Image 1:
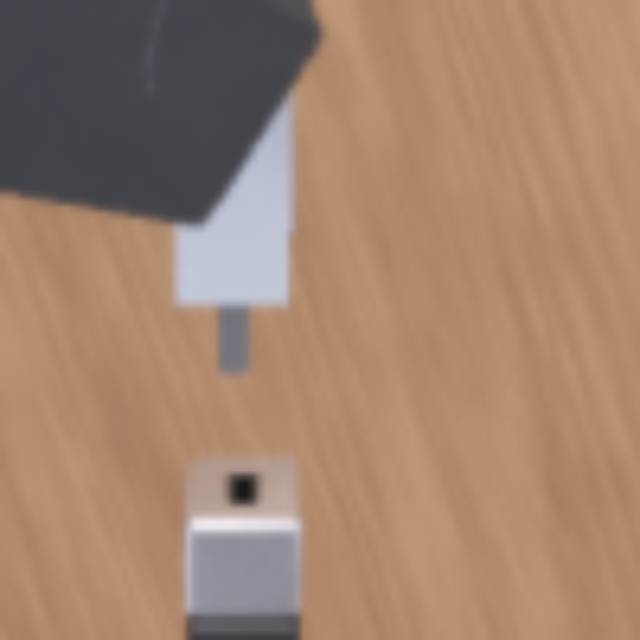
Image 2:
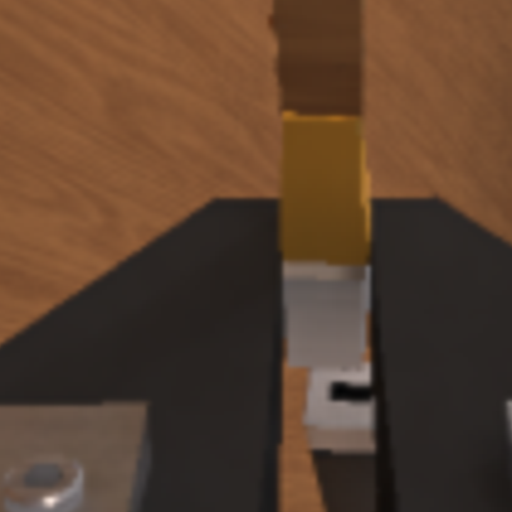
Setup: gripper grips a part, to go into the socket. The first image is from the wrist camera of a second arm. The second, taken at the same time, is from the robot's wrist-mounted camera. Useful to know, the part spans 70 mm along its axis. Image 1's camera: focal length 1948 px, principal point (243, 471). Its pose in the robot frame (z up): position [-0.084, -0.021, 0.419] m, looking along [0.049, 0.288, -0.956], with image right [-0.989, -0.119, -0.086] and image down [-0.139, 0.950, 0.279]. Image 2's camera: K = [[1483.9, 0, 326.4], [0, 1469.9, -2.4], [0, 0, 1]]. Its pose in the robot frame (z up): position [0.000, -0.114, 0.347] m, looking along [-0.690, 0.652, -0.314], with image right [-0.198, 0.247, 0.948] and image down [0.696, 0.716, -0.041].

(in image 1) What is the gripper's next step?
Swing the part's back end 4 degrees farther from the camera, pivoting on its tip. Shift the part 0.7 mm right and 1.4 mm closer to the camera. Then push it straight in.
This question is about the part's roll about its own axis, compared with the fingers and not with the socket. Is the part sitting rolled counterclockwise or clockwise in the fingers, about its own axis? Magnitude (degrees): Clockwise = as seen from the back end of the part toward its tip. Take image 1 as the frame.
Can't tell exactly from this view: probably between 26 degrees clockwise and 3 degrees counterclockwise. I'd look again from closer, or from another side.
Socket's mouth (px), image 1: (243, 488)
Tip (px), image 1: (232, 357)
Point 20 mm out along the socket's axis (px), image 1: (243, 188)
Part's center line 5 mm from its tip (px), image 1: (232, 285)
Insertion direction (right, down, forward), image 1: [0.00, 0.89, 0.45]
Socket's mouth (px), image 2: (350, 392)
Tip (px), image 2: (329, 361)
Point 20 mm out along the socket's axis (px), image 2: (333, 299)
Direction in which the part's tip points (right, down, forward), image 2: [0.01, 0.63, 0.77]
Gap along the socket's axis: 8.5 mm
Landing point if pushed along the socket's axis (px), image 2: (336, 398)
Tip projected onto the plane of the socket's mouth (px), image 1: (233, 478)
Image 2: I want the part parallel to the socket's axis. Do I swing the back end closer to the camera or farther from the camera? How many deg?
Farther, 1 degree
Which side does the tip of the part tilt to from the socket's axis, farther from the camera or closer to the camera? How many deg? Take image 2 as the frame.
Farther, 1 degree
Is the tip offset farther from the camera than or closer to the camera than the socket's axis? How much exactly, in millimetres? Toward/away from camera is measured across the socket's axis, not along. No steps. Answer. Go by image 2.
Closer, 0.3 mm
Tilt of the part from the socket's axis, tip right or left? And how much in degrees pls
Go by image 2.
Left, 4 degrees
